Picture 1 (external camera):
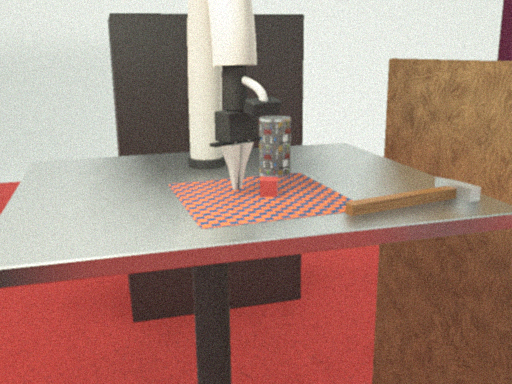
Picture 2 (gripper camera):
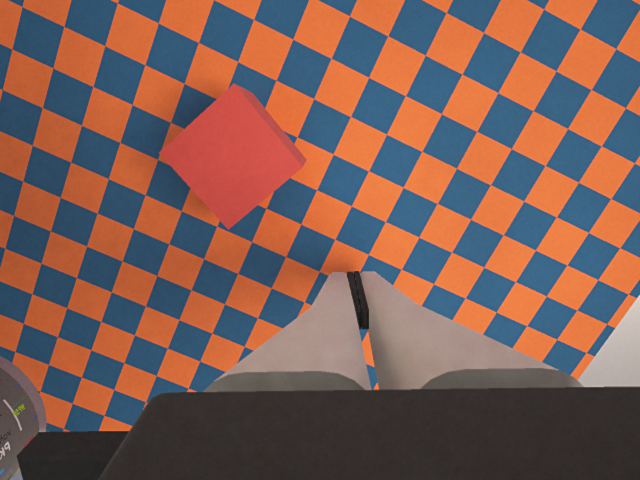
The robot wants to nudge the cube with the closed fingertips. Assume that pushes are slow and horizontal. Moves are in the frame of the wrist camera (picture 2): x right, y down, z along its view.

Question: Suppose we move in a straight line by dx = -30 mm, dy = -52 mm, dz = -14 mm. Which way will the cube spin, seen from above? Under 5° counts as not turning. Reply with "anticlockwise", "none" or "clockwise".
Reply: anticlockwise

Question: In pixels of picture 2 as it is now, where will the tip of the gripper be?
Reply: (267, 128)
